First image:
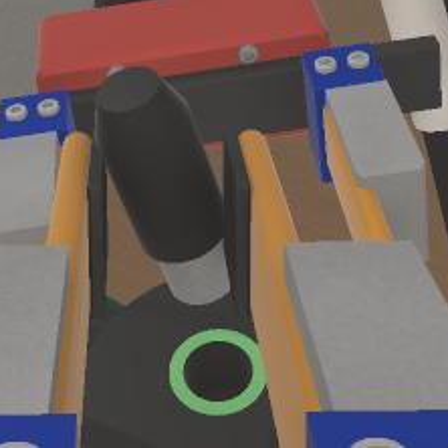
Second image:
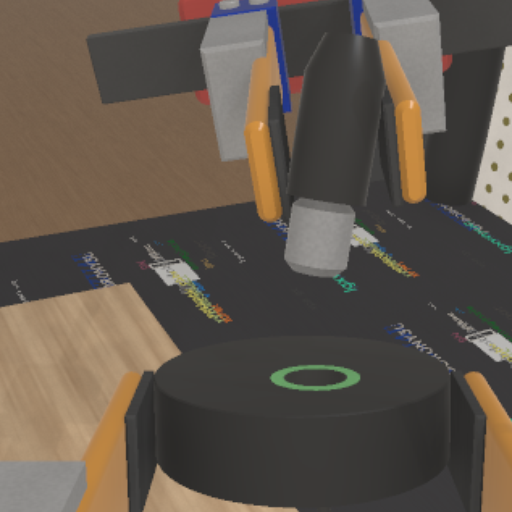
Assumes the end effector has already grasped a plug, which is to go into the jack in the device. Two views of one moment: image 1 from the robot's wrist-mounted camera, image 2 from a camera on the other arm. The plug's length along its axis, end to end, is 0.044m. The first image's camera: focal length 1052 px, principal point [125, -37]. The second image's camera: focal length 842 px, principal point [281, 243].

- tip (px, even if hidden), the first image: [206, 281]
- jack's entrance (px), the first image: [217, 370]
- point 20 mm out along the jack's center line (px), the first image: [207, 295]
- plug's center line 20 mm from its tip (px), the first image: [172, 200]
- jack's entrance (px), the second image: [315, 377]
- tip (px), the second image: [313, 272]
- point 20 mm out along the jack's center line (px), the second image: [314, 275]
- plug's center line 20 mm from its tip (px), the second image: [330, 167]
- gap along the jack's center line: 2.09 cm
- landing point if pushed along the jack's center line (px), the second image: [315, 380]
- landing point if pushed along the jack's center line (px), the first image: [217, 360]

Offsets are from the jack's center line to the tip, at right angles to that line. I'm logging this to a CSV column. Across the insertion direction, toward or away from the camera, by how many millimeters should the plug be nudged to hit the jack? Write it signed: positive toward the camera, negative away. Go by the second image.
-2.1

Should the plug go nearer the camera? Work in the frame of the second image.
No

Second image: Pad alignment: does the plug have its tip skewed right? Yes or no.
no

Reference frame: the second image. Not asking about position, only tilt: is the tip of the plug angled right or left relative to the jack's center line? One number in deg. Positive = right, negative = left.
-10

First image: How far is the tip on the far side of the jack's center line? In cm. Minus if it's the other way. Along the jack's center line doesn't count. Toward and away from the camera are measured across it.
0.21

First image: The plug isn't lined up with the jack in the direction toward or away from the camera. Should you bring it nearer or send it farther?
Nearer
